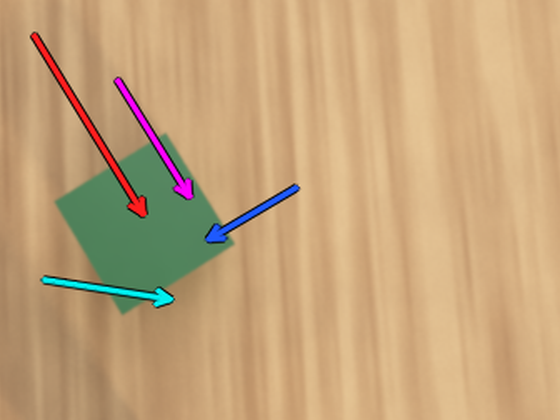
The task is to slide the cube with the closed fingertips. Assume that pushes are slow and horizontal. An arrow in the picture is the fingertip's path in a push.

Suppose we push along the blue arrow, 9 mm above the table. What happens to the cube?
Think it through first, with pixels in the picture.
The push goes from [296, 187] to [209, 239].
In the picture, it goes mostly left.
The center of mass is at [148, 222].
The push's line passes below the center of mass.
Pushing left, below the center of mass, turns it clockwise.
Answer: It slides, and turns clockwise by about 30° (seen from above).
